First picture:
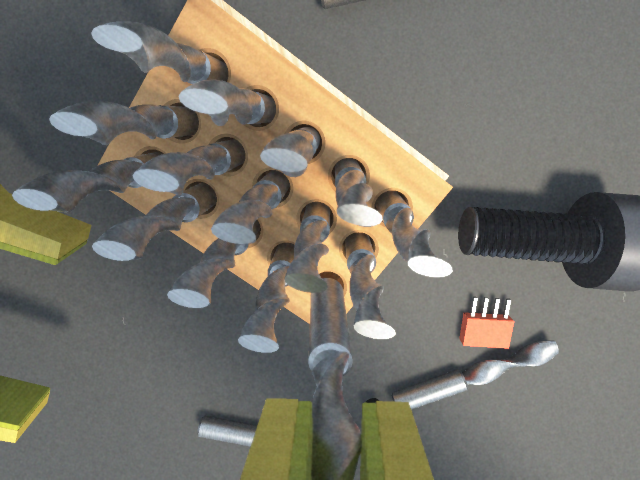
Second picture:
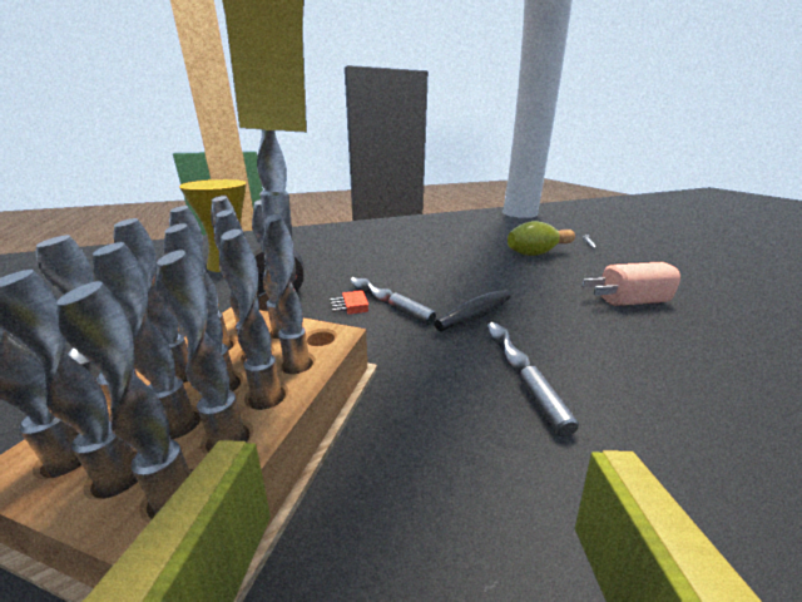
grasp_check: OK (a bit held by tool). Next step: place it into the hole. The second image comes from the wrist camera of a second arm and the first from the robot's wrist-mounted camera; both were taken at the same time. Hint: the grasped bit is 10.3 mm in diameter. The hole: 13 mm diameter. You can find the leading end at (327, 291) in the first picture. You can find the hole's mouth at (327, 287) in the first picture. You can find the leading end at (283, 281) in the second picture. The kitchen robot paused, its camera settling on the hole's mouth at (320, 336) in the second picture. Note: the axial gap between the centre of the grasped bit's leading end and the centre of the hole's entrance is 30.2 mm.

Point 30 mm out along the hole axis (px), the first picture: (326, 325)
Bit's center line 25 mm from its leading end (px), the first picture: (329, 336)
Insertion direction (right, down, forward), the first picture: [0.04, -0.29, 0.96]
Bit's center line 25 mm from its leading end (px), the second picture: (277, 221)
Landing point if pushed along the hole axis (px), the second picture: (293, 341)
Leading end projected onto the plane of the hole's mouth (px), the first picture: (328, 258)
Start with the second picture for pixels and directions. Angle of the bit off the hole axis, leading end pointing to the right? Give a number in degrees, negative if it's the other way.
-3
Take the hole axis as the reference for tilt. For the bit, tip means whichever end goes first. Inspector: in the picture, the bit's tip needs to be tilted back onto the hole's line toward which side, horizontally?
Right
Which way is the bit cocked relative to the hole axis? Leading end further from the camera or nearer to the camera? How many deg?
2° nearer
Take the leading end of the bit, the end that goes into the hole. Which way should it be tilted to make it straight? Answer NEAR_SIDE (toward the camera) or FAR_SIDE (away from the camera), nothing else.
FAR_SIDE
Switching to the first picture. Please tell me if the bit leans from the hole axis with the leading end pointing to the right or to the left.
Left
